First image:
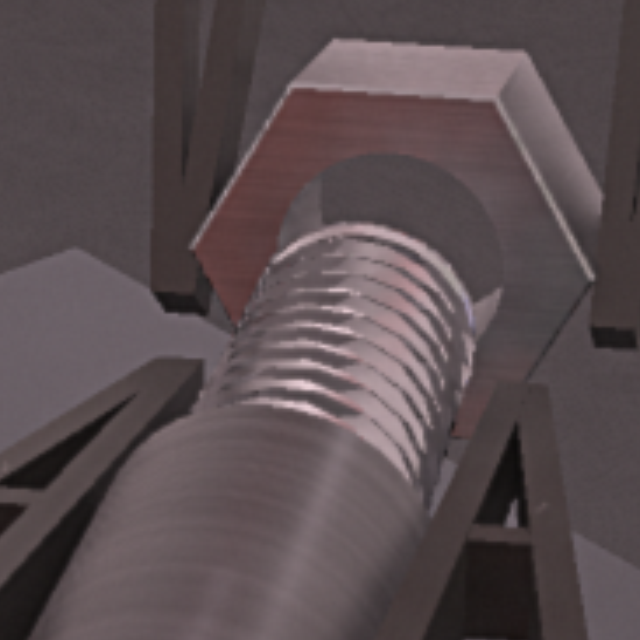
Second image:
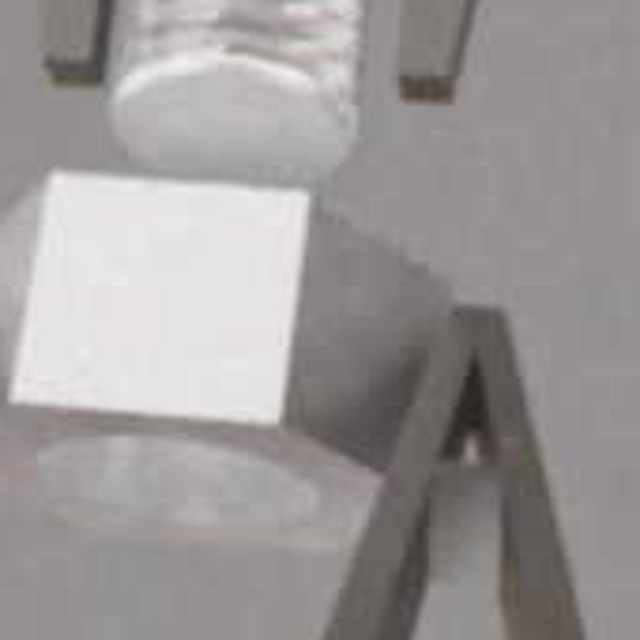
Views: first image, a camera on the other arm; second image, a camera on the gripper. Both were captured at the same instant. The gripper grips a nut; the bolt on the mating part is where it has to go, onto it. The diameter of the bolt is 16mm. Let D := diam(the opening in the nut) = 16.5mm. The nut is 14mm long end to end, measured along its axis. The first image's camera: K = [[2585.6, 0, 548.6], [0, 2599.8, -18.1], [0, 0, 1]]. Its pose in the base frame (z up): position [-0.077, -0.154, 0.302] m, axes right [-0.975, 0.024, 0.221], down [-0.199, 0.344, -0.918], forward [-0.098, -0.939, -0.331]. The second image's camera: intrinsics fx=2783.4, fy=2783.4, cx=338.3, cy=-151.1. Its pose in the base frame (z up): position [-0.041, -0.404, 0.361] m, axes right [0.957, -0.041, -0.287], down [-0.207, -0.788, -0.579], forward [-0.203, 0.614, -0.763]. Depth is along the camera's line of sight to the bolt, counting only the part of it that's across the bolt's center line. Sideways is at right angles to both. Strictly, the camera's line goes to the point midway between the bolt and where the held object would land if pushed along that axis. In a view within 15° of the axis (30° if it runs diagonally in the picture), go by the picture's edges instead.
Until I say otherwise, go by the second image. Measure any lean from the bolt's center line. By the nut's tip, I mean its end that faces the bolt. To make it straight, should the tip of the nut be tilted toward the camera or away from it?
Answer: The tip should be tilted 8° away from the camera.

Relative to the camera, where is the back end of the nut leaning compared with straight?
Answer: Away from the camera

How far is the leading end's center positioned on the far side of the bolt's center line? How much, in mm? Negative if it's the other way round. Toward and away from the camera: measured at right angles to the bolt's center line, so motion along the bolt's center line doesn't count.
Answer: 0.0

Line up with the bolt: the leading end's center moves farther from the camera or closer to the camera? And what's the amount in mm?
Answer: 0.0 mm
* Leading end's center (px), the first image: (389, 264)
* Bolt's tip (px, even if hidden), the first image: (365, 323)
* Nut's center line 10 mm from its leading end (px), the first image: (416, 223)
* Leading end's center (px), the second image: (211, 261)
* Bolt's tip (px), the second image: (230, 133)
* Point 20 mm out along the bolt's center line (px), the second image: (186, 427)
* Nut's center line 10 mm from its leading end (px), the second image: (187, 421)
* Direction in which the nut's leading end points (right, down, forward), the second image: [0.12, -0.87, 0.48]
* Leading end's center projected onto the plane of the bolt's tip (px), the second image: (230, 133)
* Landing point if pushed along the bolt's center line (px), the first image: (365, 323)

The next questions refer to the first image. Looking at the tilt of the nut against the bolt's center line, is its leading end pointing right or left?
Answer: Left
